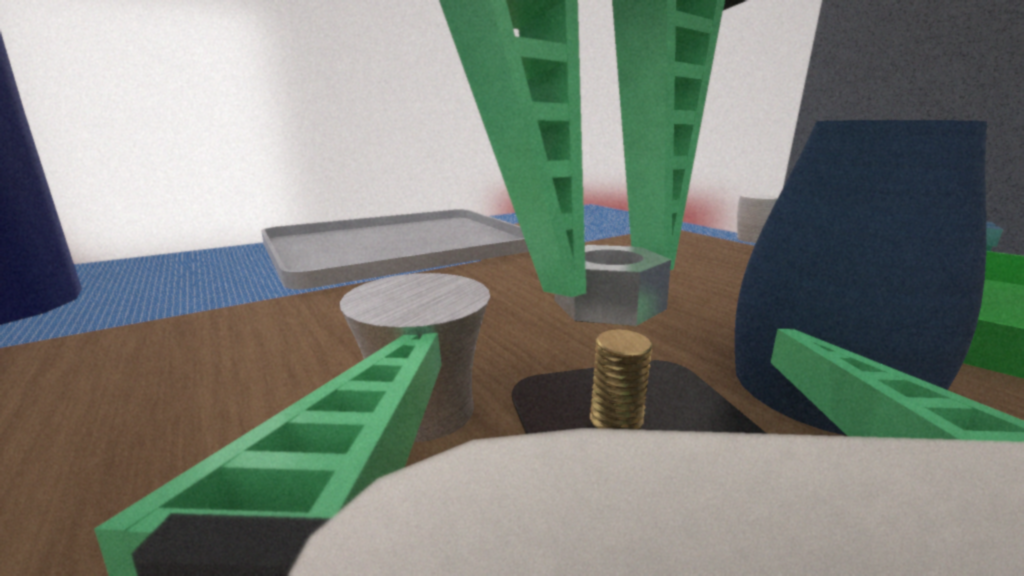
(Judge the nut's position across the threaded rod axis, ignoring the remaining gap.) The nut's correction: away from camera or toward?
Away from the camera.
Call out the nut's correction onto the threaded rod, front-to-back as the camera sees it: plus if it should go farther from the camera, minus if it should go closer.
+4 mm
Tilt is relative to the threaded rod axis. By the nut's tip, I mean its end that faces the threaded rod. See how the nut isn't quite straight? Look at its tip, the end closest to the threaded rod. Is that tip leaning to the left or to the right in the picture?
Right
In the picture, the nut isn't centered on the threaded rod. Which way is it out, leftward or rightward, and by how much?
Leftward, 5 mm
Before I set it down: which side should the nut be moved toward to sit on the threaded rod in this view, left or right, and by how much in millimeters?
Right, 5 millimeters
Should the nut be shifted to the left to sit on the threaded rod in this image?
No
